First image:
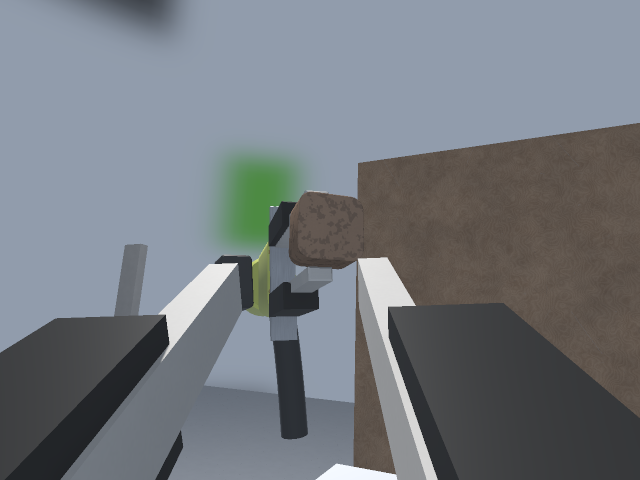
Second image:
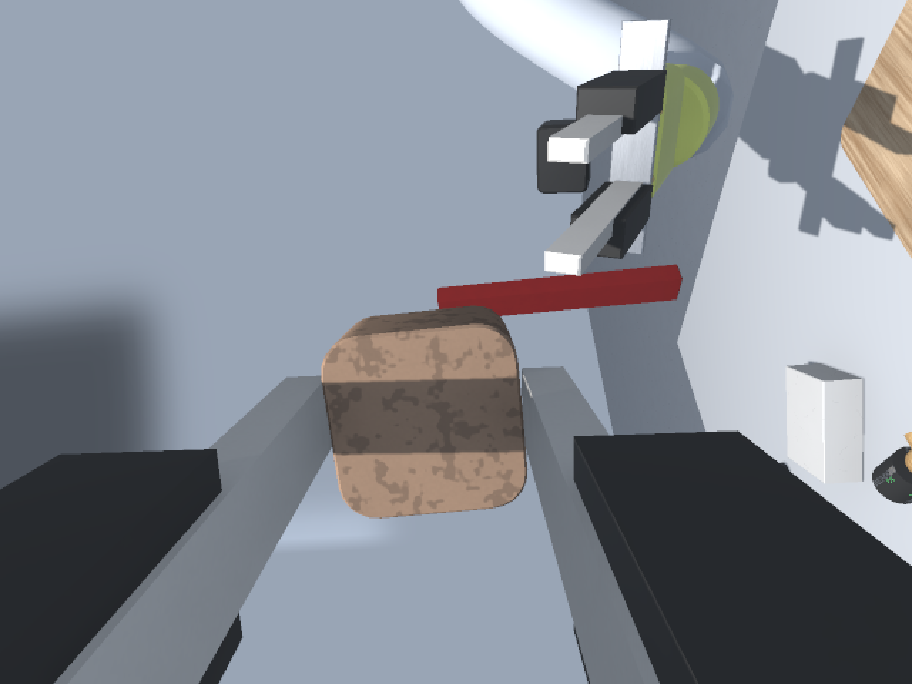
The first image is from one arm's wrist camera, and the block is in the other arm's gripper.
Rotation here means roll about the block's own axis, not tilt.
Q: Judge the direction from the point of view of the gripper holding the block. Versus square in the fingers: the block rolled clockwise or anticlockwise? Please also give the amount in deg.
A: 4 degrees anticlockwise

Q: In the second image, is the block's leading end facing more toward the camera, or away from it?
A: Away

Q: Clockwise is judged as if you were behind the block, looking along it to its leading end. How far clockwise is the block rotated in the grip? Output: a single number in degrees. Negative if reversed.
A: -4

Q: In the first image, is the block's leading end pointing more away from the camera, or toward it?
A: Toward
